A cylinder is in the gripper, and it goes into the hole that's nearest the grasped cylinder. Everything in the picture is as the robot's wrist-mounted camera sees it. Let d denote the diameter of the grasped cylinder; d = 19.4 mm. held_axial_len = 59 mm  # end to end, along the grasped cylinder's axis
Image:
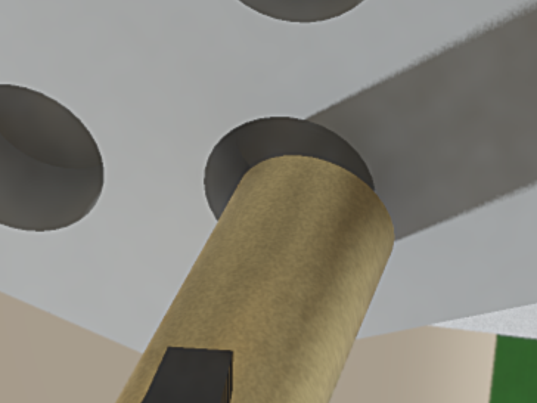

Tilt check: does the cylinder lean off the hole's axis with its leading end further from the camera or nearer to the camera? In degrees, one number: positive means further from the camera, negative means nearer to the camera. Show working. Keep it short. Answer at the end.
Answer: If it were straight, the cylinder would be seen about 36° from end-on
It's seen about 46° from end-on
Its tail end leans 46 - 36 = 10° further from the camera, so its leading end points nearer to the camera
=> -10
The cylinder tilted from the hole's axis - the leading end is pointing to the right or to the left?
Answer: Right
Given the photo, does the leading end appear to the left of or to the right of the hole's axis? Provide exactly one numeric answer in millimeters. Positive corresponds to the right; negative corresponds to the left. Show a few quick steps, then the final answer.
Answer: Leading end at (314, 221), hole at (289, 192)
Gap along the axis ≈ 5.4 mm
Pushed straight in, it lands at (322, 196)
Its miss has a component of 32.4 px to the right
Scale that way ≈ 8.41 px/mm
Offset = 32.4 / 8.41 = 3.9 mm
=> +3.9
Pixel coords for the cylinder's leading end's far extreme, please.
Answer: (297, 275)
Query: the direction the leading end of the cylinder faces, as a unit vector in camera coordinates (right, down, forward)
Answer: [0.24, -0.65, 0.72]
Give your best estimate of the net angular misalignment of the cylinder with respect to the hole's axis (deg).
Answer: 11
